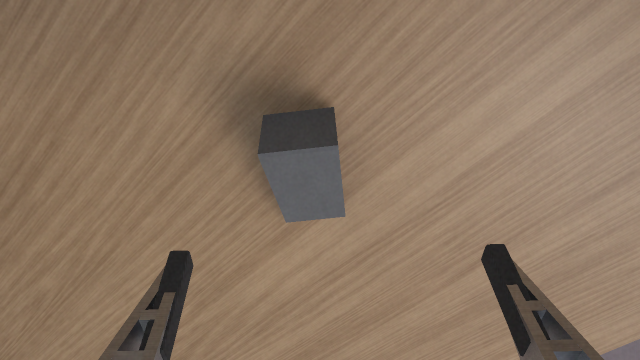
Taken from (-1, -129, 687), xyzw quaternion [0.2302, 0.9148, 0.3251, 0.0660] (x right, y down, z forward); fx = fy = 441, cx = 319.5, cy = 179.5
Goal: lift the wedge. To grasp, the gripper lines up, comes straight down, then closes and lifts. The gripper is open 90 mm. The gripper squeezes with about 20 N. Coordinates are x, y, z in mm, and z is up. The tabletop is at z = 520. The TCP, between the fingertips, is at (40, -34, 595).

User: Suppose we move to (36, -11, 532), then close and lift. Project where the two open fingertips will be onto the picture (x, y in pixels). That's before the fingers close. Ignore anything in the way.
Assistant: (257, 175) and (458, 172)

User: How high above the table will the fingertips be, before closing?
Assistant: 12 mm

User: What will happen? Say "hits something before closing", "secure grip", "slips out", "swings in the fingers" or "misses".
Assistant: secure grip

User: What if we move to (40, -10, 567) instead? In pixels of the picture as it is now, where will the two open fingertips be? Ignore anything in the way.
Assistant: (243, 238) and (474, 234)

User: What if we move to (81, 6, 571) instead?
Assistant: (182, 300) and (393, 295)

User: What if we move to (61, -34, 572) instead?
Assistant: (157, 228) and (405, 223)
